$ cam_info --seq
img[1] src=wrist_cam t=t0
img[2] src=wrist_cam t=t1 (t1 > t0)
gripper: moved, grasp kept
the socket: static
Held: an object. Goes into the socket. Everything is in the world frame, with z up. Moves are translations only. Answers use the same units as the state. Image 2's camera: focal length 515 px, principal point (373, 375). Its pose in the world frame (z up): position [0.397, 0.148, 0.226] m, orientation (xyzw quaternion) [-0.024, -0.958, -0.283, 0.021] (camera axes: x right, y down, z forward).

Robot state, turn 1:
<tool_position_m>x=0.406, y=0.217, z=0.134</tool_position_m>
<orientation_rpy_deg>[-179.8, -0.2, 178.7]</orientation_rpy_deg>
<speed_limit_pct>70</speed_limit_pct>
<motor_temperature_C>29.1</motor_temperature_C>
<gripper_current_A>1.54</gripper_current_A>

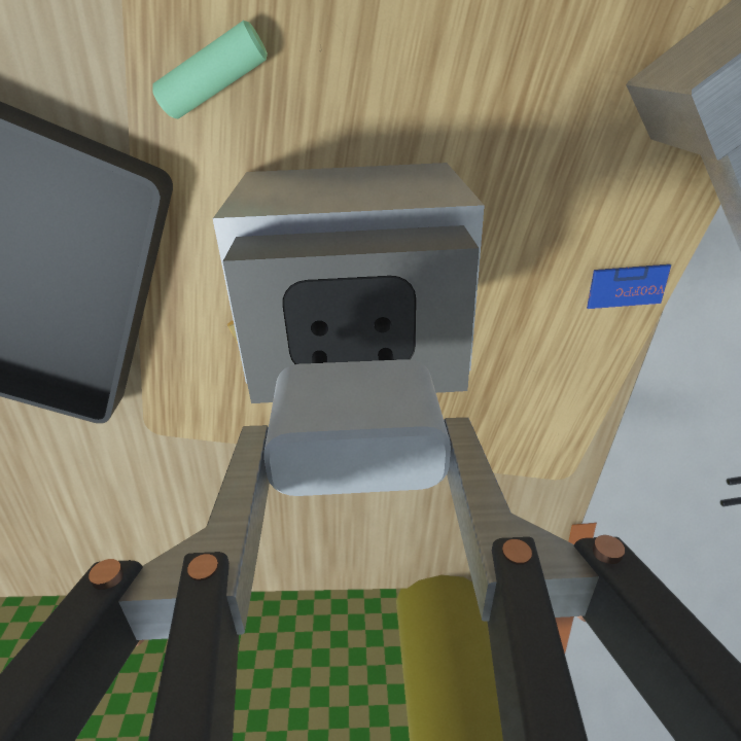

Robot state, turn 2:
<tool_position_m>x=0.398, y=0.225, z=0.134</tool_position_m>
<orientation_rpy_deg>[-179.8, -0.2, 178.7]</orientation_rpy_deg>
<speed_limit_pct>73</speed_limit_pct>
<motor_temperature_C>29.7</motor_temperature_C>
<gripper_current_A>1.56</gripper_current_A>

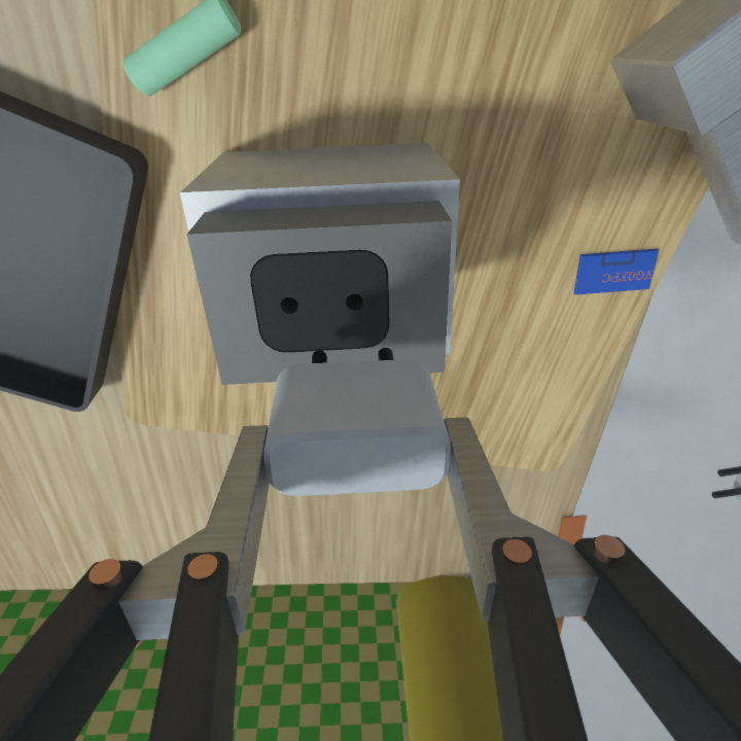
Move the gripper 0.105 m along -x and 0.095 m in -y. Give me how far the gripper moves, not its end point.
x=-0.105, y=-0.095, z=0.000

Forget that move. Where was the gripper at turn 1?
x=0.406, y=0.217, z=0.134

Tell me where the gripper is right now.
x=0.398, y=0.225, z=0.134
